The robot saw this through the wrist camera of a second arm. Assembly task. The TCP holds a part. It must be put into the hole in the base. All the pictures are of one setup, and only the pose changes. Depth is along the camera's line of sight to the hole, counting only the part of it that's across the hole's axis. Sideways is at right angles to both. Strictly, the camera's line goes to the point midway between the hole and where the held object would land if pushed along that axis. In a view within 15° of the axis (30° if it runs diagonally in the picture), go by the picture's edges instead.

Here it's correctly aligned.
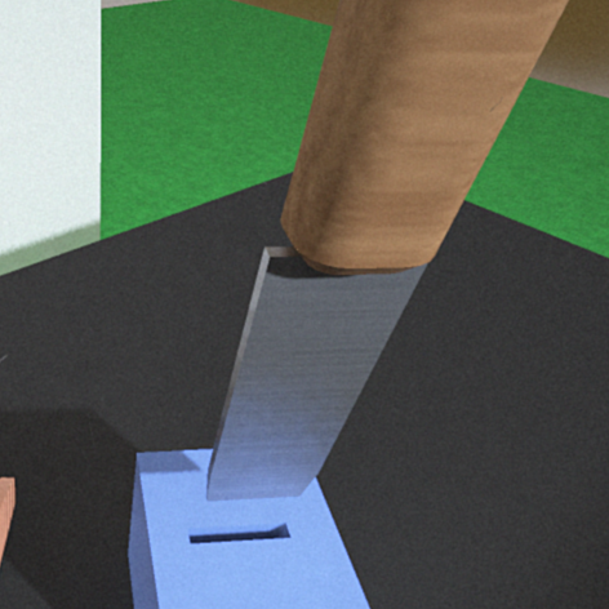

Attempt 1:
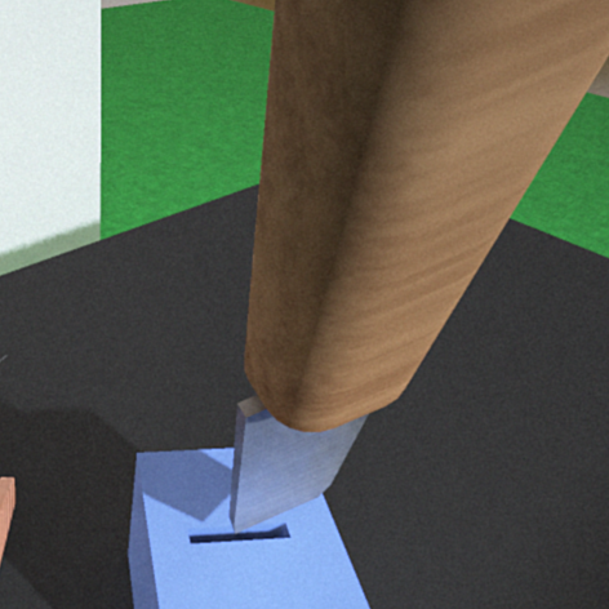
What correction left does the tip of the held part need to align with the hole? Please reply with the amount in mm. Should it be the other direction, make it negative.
5
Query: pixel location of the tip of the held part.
(275, 513)
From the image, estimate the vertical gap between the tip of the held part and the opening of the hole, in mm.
7
